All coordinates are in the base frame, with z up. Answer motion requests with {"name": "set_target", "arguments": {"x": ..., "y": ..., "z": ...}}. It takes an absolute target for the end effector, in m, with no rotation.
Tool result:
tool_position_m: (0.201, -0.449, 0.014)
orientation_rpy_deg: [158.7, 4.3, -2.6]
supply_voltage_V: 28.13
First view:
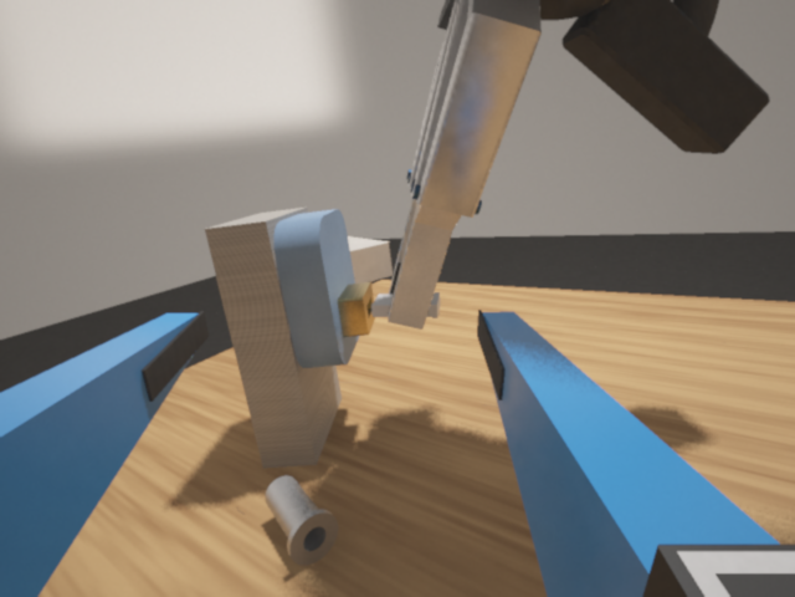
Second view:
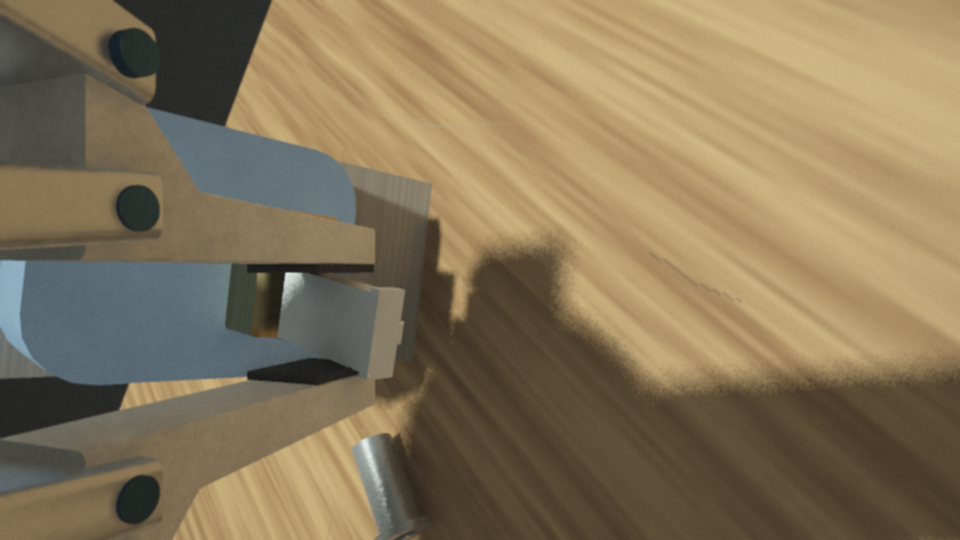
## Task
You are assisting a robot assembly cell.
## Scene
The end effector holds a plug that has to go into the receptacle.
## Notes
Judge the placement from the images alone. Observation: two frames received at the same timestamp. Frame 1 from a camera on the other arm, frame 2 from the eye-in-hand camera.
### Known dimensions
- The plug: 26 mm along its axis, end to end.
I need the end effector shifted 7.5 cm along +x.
{"name": "set_target", "arguments": {"x": 0.276, "y": -0.449, "z": 0.014}}
